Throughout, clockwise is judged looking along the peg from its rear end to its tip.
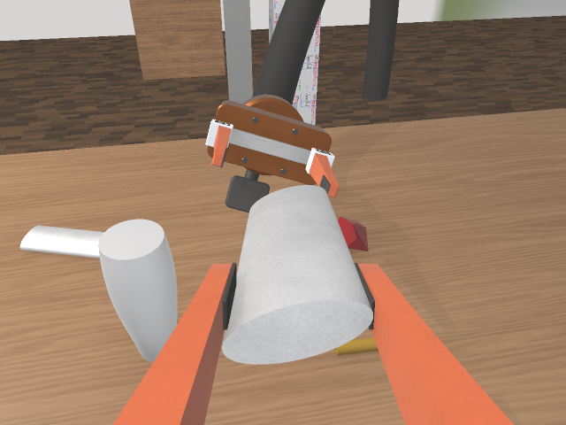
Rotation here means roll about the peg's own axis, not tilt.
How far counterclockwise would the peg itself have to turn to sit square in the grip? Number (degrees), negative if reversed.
-17

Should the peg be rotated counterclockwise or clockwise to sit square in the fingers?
Clockwise
